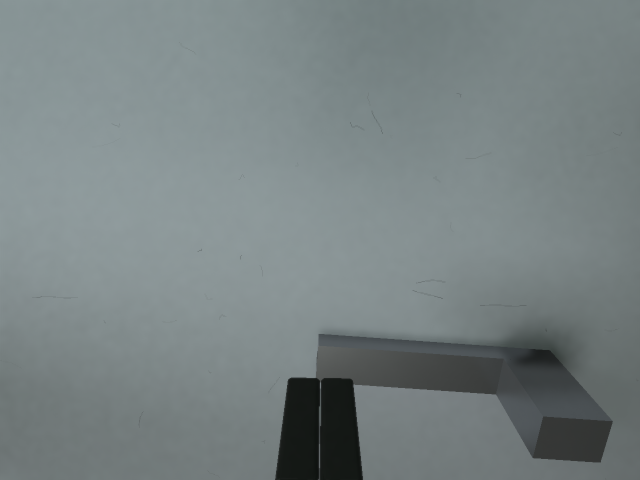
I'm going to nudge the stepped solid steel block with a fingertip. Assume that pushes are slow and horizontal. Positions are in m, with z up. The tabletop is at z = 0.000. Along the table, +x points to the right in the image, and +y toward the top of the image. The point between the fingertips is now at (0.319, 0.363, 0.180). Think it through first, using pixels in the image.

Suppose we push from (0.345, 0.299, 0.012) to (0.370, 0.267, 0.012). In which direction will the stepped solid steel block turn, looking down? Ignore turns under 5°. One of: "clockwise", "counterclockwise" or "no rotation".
Center of mass: (483, 383)
Path: (363, 326) to (399, 370)
Looking along the push, its line passes 0.040 m right of the center of mass.
Pushing on the right turns it counterclockwise.
Answer: counterclockwise
